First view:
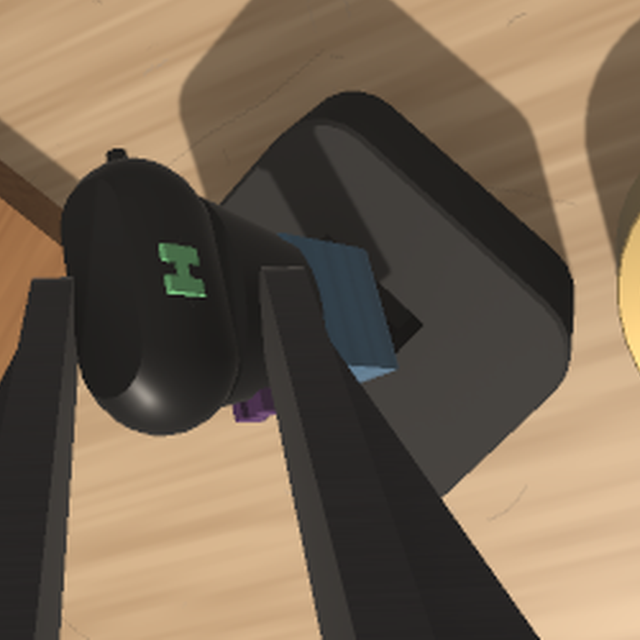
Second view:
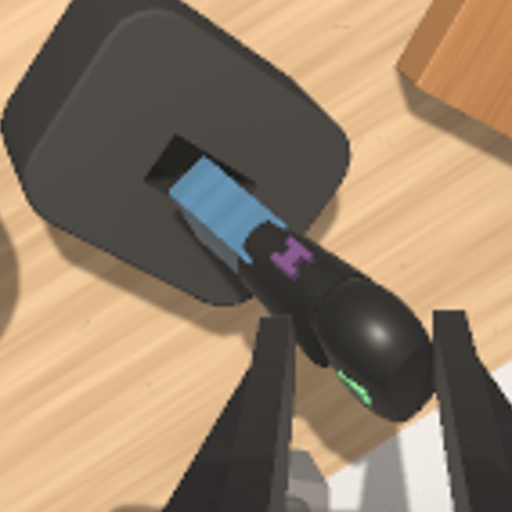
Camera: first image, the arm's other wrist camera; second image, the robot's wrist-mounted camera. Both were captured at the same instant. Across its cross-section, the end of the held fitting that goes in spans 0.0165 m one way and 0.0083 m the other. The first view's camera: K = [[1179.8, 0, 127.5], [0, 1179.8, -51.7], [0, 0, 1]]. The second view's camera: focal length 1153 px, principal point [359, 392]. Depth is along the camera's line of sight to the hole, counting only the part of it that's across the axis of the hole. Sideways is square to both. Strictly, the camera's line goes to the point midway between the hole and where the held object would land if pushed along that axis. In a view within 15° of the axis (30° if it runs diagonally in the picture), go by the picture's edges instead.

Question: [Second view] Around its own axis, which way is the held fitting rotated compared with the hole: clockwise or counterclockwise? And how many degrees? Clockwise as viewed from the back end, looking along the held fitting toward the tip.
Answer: 22° clockwise
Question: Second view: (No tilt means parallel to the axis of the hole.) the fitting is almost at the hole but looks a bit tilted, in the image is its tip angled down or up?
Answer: its tip is angled up.
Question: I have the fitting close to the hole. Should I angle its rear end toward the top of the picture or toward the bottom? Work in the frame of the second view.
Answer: Top
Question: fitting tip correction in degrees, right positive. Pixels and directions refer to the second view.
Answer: 24
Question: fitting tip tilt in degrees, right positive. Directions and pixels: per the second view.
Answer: -24
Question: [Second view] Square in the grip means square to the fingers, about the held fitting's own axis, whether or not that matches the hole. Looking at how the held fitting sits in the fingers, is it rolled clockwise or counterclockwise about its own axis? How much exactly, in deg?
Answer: 10° counterclockwise
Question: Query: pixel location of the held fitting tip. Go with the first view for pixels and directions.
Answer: [359, 317]
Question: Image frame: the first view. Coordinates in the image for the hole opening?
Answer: [353, 301]
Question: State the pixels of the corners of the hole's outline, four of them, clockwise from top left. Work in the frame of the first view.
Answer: [327, 233], [424, 325], [379, 370], [284, 279]
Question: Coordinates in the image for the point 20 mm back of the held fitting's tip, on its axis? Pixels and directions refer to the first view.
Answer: [267, 305]
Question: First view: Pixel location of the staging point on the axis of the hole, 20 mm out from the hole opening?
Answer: [321, 354]
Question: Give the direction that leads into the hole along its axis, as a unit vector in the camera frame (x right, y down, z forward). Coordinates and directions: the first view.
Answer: [0.37, -0.06, 0.93]
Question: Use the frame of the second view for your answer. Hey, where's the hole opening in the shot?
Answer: [201, 182]
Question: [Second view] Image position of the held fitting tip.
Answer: [199, 197]
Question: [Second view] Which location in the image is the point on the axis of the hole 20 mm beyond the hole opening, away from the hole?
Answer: [237, 234]
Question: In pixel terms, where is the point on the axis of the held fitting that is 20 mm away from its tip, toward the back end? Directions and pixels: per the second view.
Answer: [281, 268]
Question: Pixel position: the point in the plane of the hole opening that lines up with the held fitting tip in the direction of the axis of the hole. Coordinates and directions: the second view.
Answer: [190, 183]
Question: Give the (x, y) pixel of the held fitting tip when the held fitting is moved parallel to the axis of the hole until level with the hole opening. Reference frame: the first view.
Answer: [366, 304]
